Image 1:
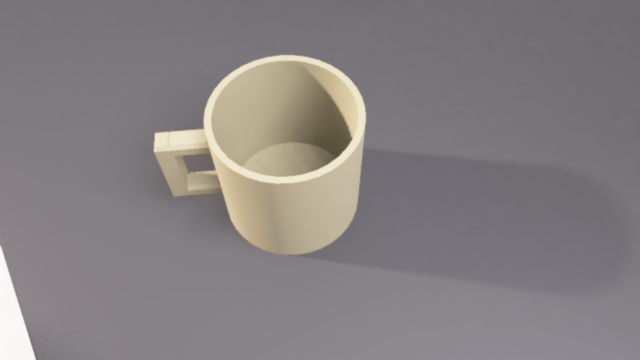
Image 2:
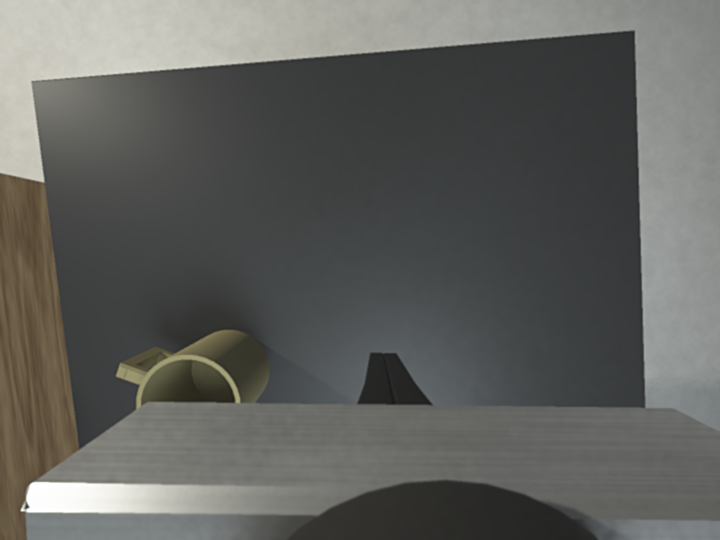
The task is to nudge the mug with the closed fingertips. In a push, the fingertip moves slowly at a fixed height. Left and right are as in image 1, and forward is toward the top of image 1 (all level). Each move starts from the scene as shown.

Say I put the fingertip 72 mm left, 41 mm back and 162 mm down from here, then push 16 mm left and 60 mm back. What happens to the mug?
It slides, and turns clockwise by about 10° (seen from above).

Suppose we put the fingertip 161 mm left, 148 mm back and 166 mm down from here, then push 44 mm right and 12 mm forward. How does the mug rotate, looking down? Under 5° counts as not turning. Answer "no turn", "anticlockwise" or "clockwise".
anticlockwise

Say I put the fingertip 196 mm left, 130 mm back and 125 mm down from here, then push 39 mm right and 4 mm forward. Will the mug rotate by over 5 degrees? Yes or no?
No

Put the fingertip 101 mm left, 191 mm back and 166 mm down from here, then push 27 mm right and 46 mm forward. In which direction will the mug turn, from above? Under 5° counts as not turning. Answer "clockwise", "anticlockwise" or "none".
anticlockwise

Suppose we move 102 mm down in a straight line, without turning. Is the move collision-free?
Yes.

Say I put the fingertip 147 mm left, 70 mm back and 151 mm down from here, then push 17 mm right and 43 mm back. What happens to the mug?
It slides, and turns counterclockwise by about 10° (seen from above).

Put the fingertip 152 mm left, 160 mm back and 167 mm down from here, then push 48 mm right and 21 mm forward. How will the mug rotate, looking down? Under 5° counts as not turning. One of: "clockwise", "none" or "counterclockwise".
counterclockwise

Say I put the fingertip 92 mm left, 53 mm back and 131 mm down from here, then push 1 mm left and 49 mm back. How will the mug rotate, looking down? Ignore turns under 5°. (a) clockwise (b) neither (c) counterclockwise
a

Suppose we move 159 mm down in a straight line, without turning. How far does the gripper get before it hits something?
All the way
